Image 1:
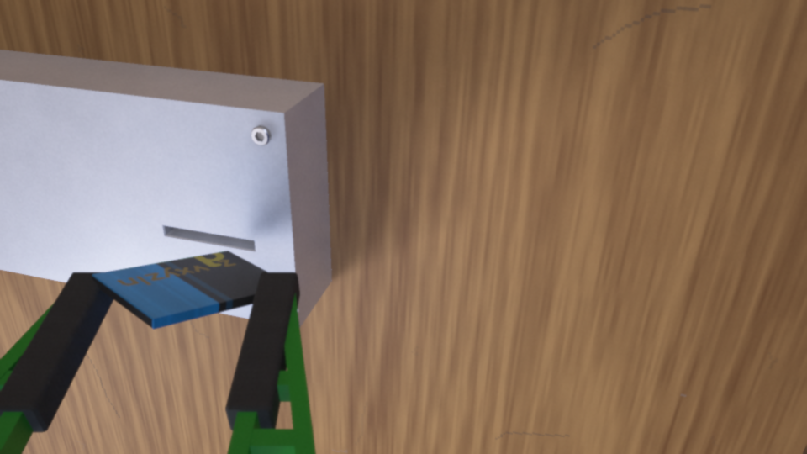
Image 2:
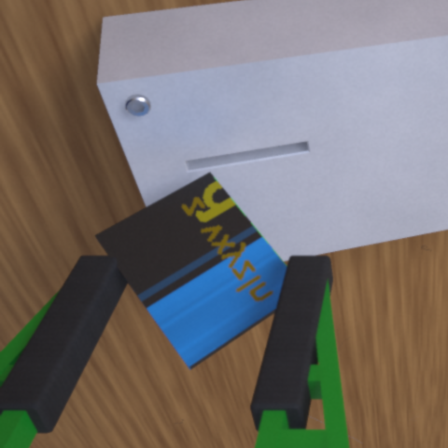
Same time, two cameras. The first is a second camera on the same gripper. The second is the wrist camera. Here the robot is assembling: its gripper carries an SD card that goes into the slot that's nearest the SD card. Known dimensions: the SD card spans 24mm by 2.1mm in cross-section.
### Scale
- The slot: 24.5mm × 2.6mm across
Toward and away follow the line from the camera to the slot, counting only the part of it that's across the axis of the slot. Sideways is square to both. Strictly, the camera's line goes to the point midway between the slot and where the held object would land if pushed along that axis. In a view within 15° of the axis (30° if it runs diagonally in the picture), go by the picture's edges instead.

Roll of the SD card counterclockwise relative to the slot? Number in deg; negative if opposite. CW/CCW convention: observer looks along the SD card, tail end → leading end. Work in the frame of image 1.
0
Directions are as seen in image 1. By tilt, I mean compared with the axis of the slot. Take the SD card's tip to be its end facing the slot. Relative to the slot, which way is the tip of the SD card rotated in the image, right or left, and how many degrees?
Right, 29 degrees
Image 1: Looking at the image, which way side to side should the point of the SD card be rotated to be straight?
Left
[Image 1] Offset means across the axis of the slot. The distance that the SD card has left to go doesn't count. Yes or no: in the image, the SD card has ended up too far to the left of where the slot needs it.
No
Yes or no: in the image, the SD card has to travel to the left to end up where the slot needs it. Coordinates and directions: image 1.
Yes
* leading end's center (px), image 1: (259, 271)
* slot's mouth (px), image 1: (208, 238)
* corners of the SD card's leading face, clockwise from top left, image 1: (228, 250), (293, 284), (292, 294), (228, 258)
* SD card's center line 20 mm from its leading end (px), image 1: (178, 288)
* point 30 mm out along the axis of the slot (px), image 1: (132, 307)
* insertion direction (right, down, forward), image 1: [0.27, -0.46, 0.85]
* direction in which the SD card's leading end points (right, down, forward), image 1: [0.65, -0.12, 0.75]
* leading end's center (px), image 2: (155, 204)
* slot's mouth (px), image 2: (248, 156)
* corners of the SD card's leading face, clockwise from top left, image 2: (94, 234), (209, 171), (211, 177), (97, 240)
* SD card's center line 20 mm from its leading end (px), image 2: (212, 279)
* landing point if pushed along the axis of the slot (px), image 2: (155, 171)
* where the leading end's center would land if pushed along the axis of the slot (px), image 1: (277, 250)
